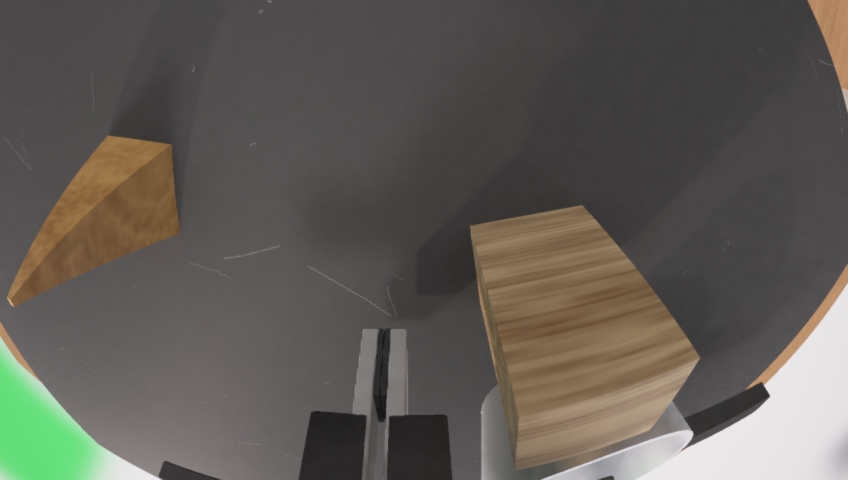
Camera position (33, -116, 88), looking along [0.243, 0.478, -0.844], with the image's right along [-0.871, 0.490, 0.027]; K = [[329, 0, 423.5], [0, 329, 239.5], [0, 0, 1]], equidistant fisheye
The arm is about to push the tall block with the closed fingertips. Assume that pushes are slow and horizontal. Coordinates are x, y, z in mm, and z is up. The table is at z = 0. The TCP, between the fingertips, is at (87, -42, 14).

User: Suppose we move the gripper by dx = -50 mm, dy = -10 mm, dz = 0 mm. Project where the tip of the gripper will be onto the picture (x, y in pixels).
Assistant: (512, 267)

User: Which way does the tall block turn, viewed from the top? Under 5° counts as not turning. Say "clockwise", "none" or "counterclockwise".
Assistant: clockwise
